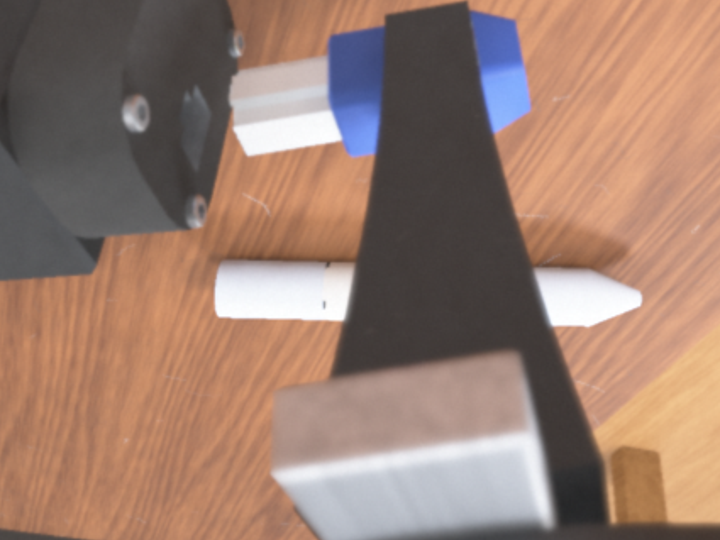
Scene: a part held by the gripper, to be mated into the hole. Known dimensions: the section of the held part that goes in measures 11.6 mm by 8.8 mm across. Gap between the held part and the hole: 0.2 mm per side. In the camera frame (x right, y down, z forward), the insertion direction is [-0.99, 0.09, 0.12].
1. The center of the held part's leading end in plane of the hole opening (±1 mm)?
No
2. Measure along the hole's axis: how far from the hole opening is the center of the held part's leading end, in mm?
8.6 mm
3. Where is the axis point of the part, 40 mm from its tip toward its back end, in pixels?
[502, 68]
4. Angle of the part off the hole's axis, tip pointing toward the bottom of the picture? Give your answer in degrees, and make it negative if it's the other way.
+4
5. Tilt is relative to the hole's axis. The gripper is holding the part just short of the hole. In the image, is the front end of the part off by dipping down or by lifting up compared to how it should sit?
down
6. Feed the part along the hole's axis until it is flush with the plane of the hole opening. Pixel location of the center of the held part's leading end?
[187, 117]
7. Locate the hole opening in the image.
[196, 128]
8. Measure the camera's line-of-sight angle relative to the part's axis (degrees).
75°
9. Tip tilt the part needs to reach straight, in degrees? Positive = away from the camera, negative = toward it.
+4°
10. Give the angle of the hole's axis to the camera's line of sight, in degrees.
68°
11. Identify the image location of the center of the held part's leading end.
[241, 113]
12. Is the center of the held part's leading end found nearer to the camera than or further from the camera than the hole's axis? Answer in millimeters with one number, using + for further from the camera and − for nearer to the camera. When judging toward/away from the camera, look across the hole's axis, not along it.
-3.0
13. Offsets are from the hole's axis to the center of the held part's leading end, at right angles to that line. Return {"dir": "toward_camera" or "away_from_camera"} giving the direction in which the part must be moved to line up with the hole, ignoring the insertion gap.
{"dir": "away_from_camera"}
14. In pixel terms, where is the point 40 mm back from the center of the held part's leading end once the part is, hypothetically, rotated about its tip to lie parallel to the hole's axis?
[503, 89]
